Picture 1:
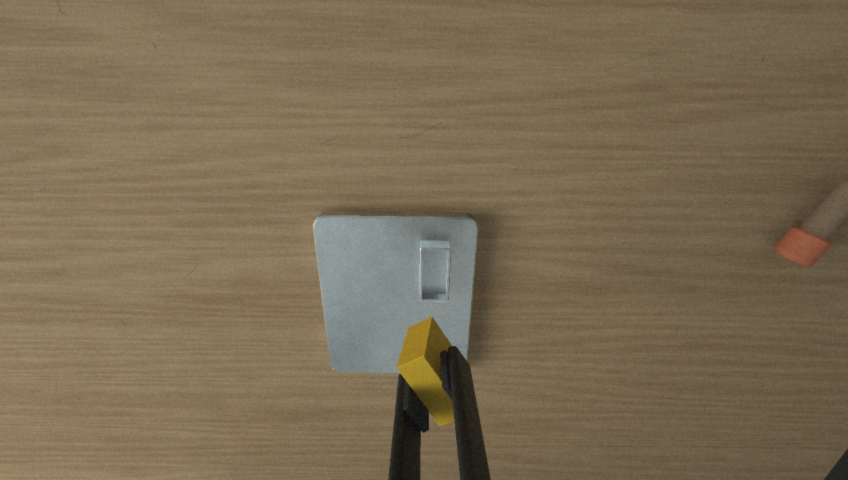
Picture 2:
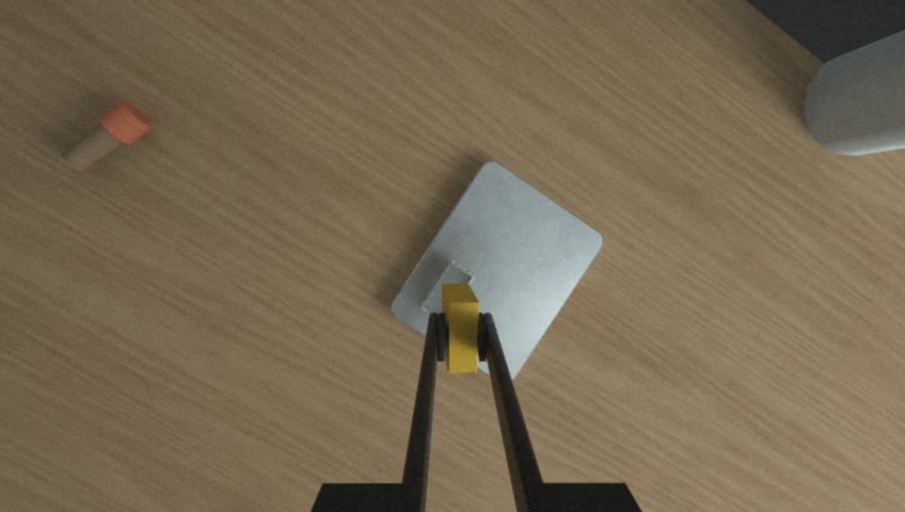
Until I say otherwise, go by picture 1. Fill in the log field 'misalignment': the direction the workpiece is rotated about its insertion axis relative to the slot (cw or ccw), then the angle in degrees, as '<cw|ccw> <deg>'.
ccw 33

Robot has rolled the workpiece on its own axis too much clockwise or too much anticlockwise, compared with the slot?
anticlockwise

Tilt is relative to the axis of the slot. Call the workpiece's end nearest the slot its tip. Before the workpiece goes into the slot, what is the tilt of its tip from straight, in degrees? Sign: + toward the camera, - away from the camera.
-6°

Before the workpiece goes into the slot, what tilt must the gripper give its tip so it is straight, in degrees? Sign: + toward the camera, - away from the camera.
+6°

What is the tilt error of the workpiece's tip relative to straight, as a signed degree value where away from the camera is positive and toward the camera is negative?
+6°

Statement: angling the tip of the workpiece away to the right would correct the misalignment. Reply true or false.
false

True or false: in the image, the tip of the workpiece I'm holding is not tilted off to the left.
True

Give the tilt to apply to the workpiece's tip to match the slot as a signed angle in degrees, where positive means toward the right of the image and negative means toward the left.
-7°
